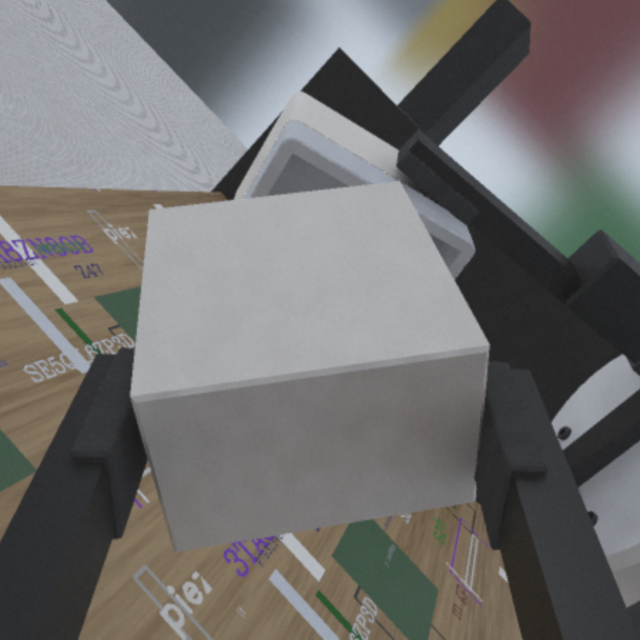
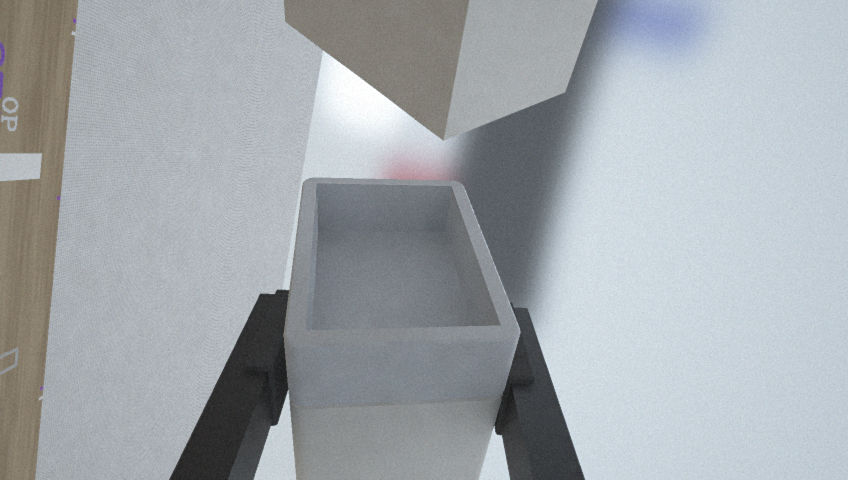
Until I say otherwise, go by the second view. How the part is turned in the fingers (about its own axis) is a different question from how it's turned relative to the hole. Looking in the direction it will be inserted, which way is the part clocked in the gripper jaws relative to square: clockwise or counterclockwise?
Counterclockwise

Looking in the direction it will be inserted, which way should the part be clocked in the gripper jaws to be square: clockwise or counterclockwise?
Clockwise

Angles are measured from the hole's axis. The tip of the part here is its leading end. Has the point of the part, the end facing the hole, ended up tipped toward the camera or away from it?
Away from it

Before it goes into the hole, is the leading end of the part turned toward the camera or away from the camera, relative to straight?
away

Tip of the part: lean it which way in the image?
Right

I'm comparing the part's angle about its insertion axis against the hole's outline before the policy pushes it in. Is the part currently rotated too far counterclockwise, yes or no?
Yes.

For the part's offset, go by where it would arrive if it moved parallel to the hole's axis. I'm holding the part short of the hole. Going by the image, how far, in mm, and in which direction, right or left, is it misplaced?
2 mm, right

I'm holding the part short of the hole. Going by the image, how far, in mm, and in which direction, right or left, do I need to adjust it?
2 mm, left

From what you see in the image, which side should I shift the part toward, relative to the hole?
The left

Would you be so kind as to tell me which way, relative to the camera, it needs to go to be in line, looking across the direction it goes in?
Toward the camera
